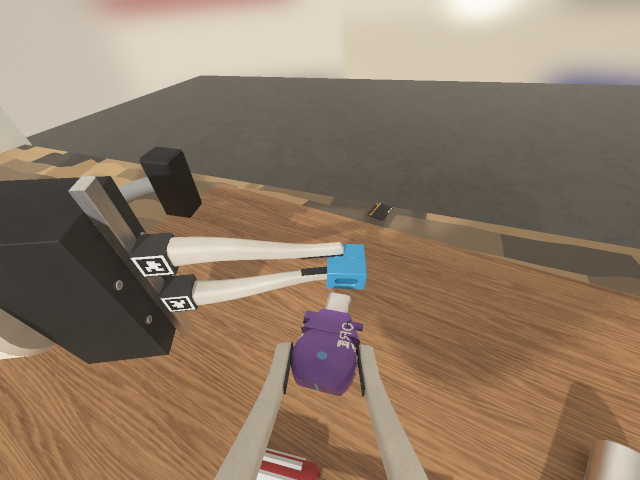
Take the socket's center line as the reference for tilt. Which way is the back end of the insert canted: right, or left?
It's canted left.
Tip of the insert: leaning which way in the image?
Right
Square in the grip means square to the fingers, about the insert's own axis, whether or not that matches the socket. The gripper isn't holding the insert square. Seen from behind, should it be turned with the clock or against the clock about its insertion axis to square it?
It should be turned with the clock.
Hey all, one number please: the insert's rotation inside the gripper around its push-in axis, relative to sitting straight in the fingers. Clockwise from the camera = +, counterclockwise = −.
-6.7°
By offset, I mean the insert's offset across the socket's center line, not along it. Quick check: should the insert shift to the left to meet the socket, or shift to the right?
It should shift to the right.
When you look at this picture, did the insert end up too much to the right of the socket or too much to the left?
left
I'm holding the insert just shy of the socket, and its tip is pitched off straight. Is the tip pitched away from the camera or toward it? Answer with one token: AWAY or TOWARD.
TOWARD
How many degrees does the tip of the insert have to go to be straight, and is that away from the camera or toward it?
2.8°, away from the camera
